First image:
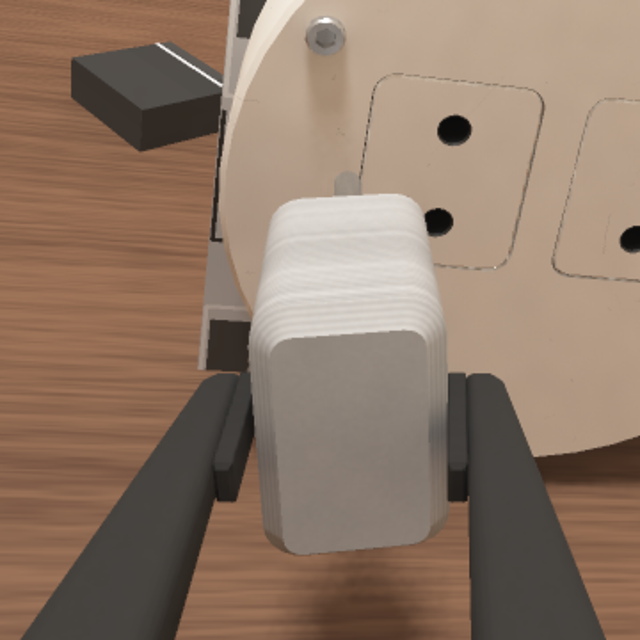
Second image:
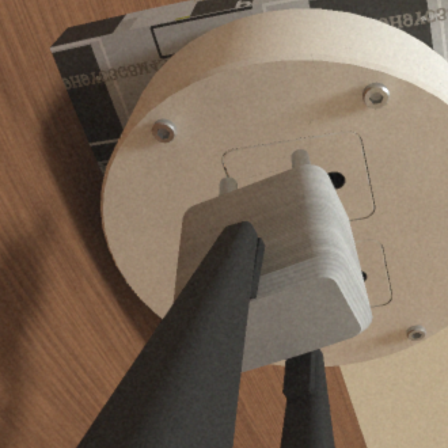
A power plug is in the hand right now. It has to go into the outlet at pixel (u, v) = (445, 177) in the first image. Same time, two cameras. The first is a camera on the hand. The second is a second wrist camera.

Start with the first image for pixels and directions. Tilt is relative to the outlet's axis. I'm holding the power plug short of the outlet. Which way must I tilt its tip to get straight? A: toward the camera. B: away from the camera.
A

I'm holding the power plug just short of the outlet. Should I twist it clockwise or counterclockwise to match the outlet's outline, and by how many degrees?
Clockwise, 10 degrees.

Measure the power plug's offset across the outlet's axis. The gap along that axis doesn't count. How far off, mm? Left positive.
17.5 mm

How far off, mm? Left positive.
17.5 mm

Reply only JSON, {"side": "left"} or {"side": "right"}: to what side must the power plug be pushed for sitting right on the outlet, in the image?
{"side": "right"}
